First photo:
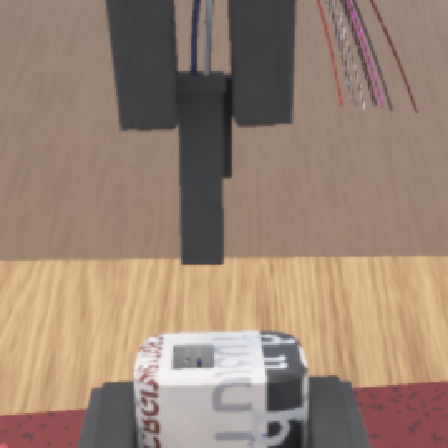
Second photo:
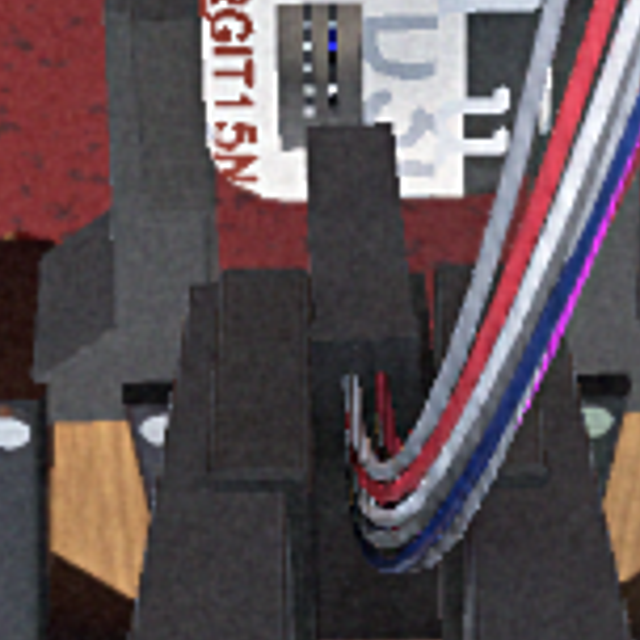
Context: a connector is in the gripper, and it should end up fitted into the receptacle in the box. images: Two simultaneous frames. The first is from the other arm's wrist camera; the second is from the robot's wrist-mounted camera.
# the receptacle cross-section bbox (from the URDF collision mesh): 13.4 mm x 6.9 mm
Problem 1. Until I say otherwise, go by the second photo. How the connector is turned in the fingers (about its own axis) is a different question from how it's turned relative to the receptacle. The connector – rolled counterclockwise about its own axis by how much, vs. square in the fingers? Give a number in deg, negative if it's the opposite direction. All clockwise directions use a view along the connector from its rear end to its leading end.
0.0
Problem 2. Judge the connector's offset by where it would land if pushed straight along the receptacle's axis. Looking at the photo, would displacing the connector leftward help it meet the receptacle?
Yes
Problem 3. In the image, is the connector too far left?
No
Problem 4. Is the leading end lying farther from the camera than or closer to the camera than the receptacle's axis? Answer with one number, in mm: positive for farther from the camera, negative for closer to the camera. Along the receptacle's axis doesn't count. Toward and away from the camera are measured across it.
+1
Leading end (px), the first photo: (202, 256)
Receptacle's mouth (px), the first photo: (192, 356)
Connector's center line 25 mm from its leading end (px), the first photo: (200, 91)
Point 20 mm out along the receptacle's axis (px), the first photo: (188, 235)
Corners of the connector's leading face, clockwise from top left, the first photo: (182, 247), (222, 247), (223, 265), (180, 266)
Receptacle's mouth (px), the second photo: (320, 77)
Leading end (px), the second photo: (350, 196)
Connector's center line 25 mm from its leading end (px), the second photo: (365, 403)
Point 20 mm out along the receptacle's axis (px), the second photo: (322, 214)
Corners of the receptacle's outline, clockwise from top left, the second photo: (274, 3), (363, 2), (365, 149), (279, 150)
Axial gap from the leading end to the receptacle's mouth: 17 mm
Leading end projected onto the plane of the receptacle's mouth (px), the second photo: (347, 83)
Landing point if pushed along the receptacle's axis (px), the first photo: (205, 357)
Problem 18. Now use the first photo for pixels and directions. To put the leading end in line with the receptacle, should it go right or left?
Left
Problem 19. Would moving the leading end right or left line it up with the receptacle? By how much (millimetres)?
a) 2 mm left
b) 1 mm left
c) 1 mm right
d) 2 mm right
a
